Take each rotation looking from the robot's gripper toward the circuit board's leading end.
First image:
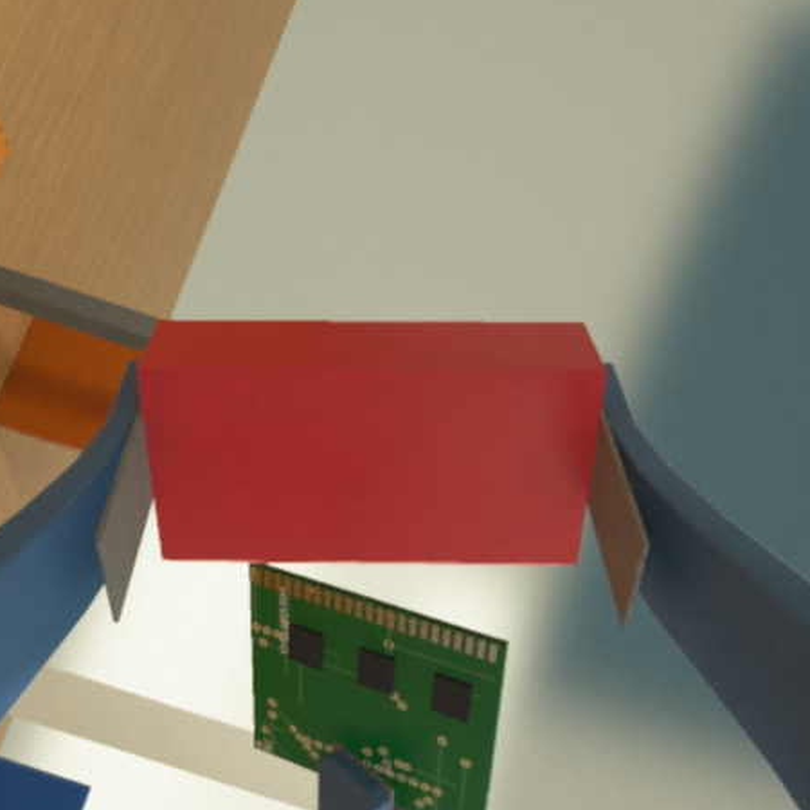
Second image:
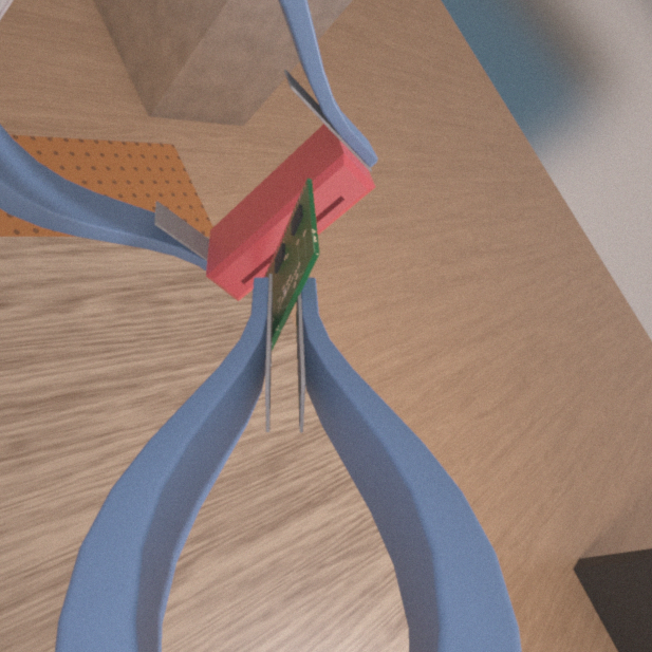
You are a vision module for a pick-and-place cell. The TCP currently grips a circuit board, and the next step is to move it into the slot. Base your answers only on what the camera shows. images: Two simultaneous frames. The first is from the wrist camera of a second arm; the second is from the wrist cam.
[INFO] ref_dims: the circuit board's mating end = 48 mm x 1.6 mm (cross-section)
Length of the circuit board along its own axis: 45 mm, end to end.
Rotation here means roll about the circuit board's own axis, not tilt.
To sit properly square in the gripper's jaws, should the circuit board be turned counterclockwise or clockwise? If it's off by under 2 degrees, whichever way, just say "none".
counterclockwise
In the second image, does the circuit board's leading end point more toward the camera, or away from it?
away
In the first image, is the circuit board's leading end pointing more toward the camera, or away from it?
toward
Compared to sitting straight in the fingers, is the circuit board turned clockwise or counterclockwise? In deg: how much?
clockwise, 21 degrees
